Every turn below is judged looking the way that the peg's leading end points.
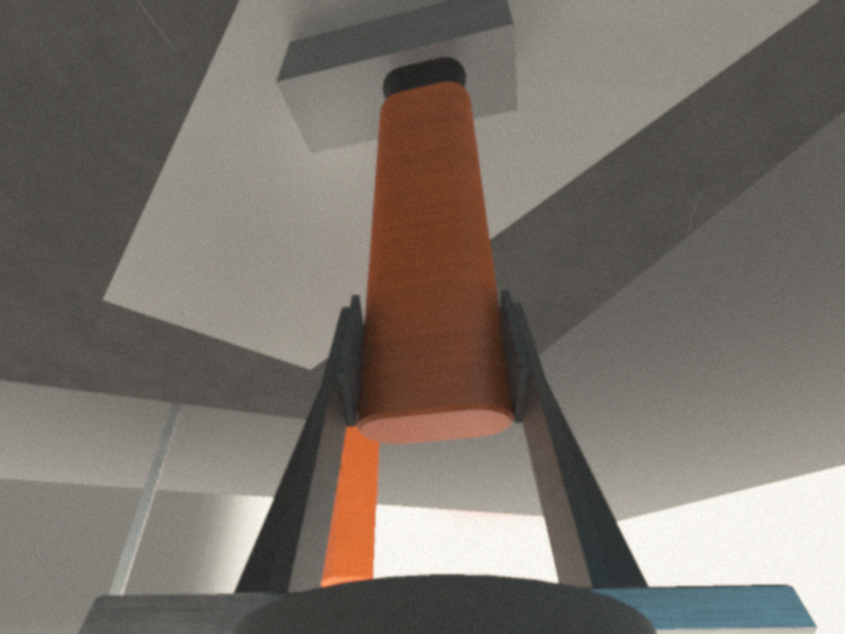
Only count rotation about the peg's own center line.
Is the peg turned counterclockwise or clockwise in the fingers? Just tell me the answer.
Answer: Counterclockwise

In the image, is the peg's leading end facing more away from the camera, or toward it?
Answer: Away
